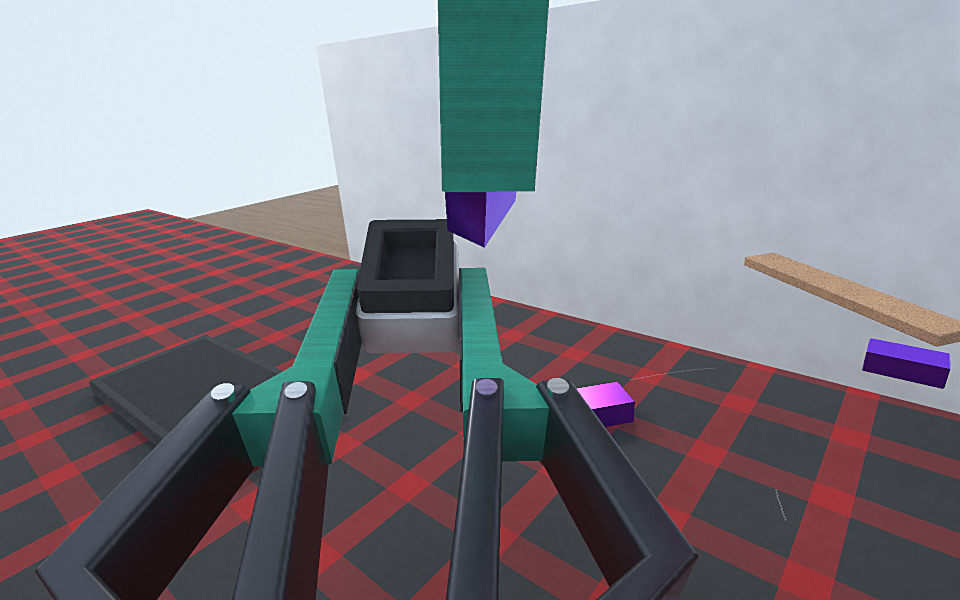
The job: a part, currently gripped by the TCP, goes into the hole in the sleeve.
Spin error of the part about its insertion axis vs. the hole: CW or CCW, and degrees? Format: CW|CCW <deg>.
CW 30

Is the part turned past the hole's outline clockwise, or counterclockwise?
clockwise

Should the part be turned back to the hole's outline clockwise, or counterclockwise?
counterclockwise

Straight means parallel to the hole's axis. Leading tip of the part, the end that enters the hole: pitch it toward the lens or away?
Toward the lens

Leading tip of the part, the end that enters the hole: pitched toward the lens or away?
Away

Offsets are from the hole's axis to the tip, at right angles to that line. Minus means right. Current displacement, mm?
-20 mm

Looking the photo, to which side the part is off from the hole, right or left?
Right

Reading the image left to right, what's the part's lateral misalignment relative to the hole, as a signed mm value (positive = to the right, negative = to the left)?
+20 mm

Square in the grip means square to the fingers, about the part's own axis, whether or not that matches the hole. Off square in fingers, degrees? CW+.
+31°

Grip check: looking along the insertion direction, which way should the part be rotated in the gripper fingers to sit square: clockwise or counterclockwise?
Counterclockwise

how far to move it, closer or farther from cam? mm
farther, 7 mm
